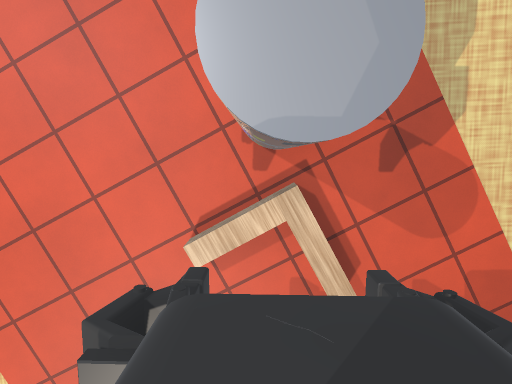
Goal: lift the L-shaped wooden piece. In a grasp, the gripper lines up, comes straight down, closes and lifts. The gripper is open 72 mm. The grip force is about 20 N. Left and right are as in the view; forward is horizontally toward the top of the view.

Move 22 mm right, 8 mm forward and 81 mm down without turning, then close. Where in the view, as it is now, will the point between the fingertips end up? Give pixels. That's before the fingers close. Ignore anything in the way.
[308, 228]

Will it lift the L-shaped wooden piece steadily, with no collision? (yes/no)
no

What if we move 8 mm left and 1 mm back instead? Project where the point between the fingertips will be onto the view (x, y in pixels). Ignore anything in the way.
[269, 290]

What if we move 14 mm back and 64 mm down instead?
[278, 266]

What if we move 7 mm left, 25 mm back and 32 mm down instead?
[269, 304]

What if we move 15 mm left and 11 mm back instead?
[255, 310]

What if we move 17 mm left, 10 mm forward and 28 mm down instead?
[251, 248]

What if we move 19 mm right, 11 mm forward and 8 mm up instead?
[333, 272]
